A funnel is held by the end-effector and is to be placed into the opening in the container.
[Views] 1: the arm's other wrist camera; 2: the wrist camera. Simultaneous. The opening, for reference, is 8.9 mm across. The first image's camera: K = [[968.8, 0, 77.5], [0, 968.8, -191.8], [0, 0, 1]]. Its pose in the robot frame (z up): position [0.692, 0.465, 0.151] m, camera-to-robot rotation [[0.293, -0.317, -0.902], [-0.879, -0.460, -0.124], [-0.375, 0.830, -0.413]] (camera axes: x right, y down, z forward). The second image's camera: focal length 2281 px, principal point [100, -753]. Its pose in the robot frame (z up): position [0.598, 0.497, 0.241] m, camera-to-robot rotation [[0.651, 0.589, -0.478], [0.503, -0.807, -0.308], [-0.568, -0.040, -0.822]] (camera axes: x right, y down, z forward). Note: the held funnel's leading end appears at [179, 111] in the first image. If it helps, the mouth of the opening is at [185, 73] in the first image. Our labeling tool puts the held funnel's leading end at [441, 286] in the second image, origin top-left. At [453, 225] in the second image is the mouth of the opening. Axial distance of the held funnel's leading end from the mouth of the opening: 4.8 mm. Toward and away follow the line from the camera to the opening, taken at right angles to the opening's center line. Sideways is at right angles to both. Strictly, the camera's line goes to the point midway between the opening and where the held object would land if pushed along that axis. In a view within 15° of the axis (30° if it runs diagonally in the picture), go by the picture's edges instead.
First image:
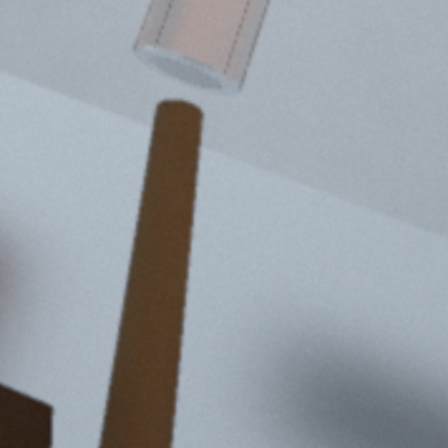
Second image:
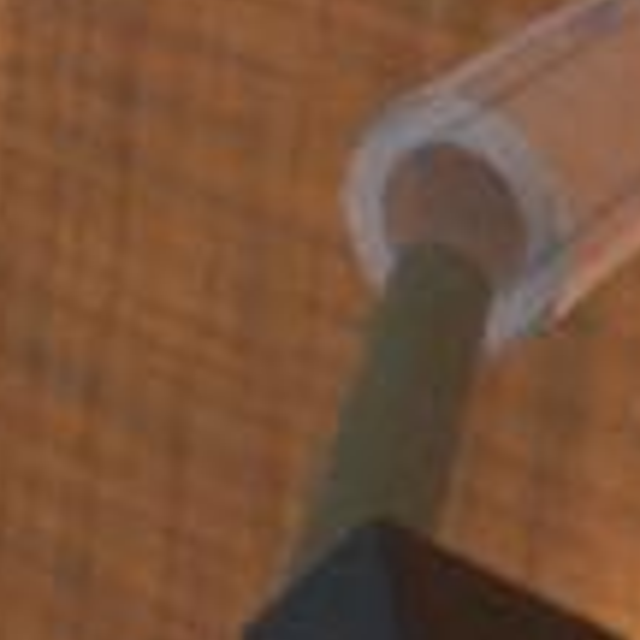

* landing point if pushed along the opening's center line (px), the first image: [193, 72]

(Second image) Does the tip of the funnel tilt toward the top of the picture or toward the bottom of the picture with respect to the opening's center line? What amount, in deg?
21.4° up

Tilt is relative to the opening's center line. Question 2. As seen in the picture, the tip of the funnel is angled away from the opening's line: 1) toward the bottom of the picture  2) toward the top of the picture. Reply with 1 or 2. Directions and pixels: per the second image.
2

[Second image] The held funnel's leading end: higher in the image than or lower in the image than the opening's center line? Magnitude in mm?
2.1 mm lower
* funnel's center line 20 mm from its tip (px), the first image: [155, 293]
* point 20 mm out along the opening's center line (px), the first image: [124, 245]
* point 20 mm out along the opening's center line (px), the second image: [267, 356]
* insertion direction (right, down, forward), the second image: [0.57, 0.04, 0.82]
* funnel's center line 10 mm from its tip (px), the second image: [402, 419]
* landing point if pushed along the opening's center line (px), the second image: [480, 257]
